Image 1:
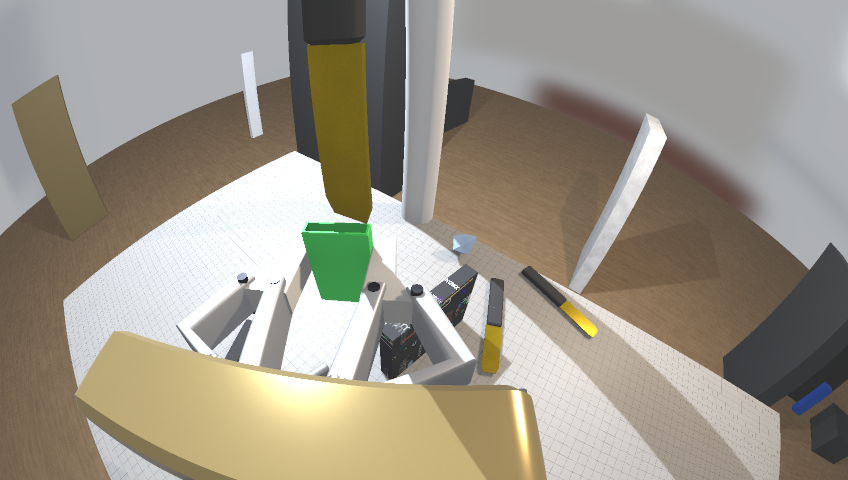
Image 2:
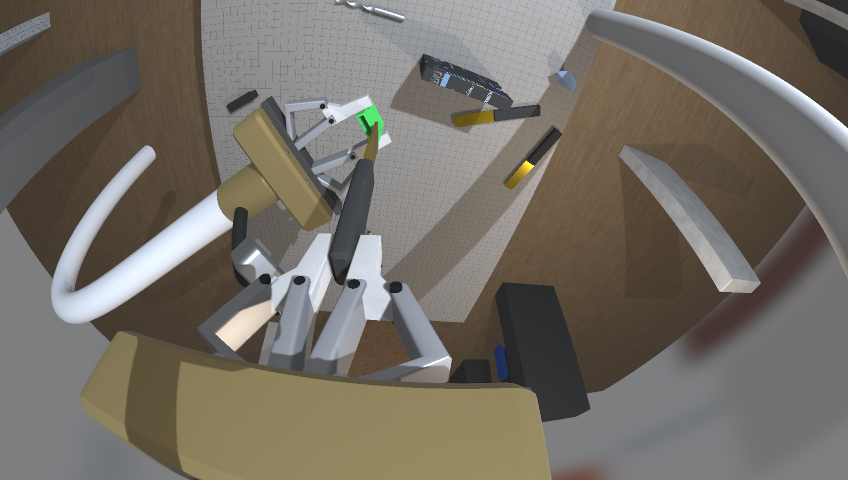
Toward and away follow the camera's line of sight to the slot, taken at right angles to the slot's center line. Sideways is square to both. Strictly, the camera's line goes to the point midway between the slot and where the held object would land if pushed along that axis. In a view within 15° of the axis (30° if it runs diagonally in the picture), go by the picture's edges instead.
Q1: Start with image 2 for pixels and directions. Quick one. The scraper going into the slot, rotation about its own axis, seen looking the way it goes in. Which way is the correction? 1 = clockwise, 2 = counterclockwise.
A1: 2

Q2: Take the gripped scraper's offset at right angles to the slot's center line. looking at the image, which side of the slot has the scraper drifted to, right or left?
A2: right

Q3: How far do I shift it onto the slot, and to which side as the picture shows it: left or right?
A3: 8.2 mm to the left
